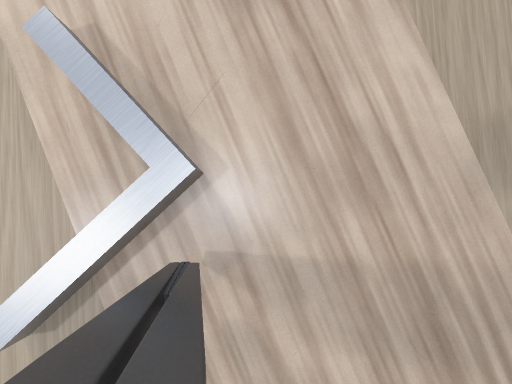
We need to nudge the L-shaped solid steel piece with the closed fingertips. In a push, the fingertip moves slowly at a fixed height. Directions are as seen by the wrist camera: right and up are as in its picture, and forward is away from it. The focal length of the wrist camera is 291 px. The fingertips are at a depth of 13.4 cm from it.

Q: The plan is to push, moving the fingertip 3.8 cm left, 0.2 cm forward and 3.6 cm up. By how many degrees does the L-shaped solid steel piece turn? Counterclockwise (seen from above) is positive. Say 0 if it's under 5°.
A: 0

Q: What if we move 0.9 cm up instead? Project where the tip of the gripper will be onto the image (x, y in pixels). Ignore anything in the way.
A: [186, 247]
